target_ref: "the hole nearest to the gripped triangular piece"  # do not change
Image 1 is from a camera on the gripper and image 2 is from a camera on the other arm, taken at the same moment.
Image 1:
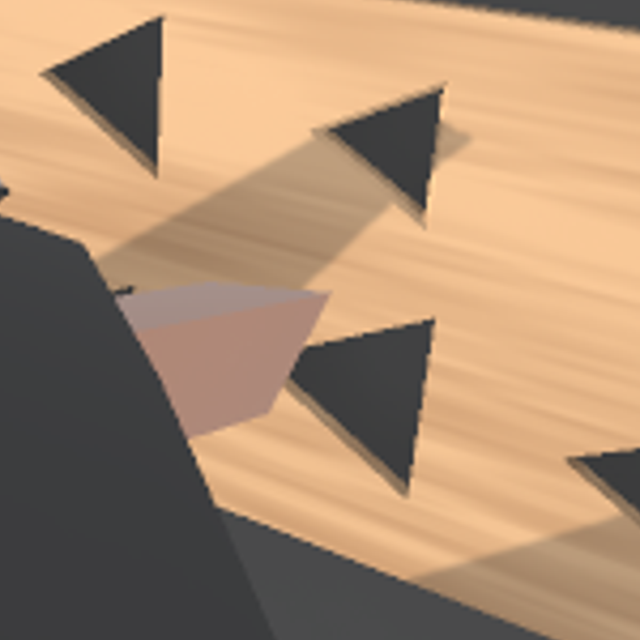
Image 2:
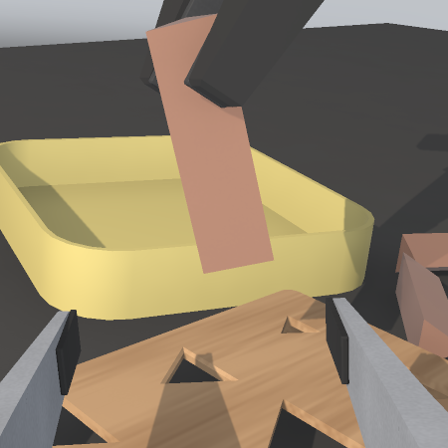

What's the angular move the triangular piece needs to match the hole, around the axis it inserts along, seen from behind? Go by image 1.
16 degrees counterclockwise
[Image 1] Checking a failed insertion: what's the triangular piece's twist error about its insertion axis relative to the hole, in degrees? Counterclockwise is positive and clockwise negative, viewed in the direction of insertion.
-16°
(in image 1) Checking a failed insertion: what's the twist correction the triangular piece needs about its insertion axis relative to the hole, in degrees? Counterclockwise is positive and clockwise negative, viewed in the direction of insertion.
16°
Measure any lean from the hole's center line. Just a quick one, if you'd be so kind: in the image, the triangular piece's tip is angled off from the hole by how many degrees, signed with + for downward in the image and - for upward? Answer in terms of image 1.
+14°
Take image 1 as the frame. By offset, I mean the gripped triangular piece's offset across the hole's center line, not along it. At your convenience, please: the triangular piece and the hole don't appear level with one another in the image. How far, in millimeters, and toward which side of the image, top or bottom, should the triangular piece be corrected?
Toward the top, 13.0 mm
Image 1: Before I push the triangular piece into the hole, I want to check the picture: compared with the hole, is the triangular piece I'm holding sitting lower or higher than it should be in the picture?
lower
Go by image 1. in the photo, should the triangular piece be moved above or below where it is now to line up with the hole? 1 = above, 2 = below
1
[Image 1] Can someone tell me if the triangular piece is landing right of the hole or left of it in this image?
It's landing left of it.
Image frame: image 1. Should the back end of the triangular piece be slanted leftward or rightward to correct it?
It should be slanted rightward.
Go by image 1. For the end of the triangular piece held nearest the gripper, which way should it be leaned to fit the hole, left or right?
right
